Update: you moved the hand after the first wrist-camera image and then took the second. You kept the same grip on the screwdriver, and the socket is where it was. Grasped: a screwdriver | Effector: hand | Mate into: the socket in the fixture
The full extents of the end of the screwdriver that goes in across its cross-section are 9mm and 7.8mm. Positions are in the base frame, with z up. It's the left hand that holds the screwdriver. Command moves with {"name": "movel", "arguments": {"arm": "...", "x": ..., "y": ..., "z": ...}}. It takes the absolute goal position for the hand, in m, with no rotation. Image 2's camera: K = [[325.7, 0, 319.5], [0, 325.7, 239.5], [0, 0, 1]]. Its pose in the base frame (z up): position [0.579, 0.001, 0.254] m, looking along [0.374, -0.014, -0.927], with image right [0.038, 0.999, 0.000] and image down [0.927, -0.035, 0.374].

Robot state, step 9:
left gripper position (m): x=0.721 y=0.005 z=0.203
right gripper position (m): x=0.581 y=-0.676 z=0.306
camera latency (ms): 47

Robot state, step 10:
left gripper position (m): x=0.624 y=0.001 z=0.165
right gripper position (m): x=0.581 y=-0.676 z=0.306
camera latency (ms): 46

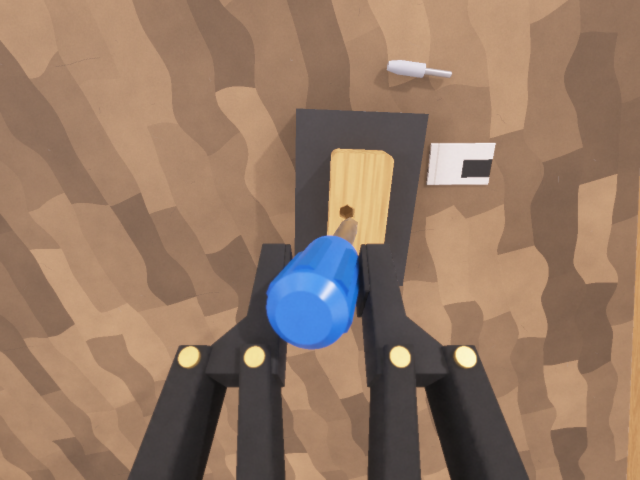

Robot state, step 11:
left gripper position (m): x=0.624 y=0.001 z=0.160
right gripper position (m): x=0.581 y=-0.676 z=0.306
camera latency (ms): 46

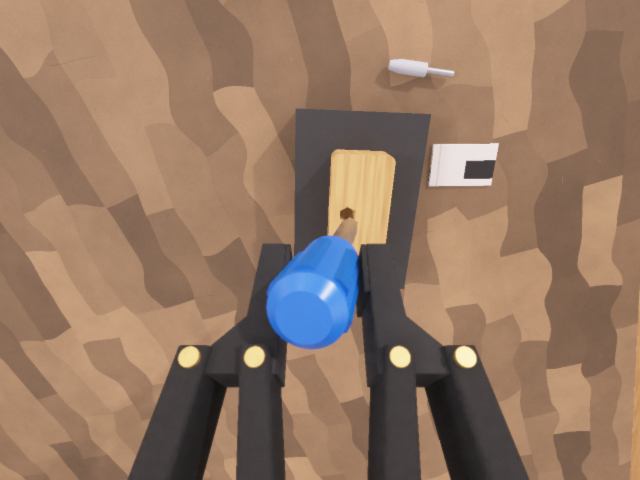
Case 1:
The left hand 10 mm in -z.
{"name": "movel", "arguments": {"arm": "left", "x": 0.624, "y": 0.001, "z": 0.150}}
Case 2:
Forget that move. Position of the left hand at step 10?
x=0.624 y=0.001 z=0.165
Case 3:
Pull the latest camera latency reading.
46 ms
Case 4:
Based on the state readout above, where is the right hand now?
x=0.581 y=-0.676 z=0.306
